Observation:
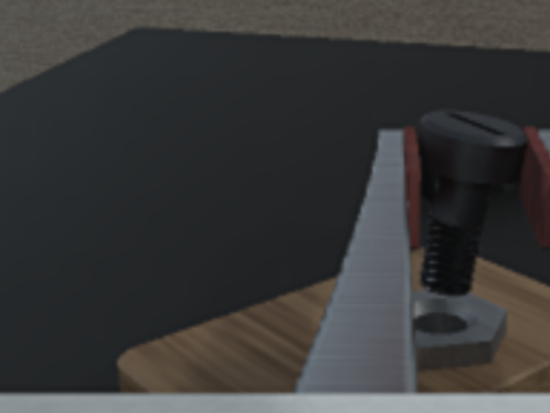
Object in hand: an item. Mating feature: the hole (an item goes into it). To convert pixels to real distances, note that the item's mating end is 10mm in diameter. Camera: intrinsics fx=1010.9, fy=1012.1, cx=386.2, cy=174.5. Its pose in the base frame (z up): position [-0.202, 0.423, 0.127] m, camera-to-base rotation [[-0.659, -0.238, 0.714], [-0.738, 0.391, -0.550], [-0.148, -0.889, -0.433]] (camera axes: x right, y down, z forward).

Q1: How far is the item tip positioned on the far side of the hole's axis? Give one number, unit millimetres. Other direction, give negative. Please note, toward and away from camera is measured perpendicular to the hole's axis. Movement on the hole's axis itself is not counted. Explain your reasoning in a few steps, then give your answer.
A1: Tip at [444, 286], hole at [439, 315]
Gap along the axis ≈ 6.1 mm
Pushed straight in, it lands at [444, 316]
Its miss has a component of 0.7 px closer to the camera
Scale that way ≈ 2.43 px/mm
Offset = 0.7 / 2.43 = 0.3 mm
Answer: -0.3
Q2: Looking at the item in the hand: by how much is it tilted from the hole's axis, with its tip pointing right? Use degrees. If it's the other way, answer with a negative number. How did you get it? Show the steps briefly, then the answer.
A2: Tip at [444, 286]
30 mm back along its center line: [474, 128]
If it were straight, that would be at [447, 127]
The difference has a component of 26.7 px right
At about 5.79 px/mm, that's 26.7 / 5.79 = 4.6 mm
Its rear end leans asin(4.6 / 30) = 9° that way, so its tip points left
Answer: -9
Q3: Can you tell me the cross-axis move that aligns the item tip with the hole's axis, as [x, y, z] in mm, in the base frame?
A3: [0.8, 0.4, 0.1]
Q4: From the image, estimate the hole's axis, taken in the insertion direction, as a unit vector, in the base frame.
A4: [0.00, 0.20, -0.98]
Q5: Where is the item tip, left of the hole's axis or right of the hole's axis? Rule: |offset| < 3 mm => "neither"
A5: neither
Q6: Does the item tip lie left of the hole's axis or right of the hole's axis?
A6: right
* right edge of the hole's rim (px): [468, 316]
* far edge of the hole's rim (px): [439, 303]
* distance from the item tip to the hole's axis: 0.9 mm
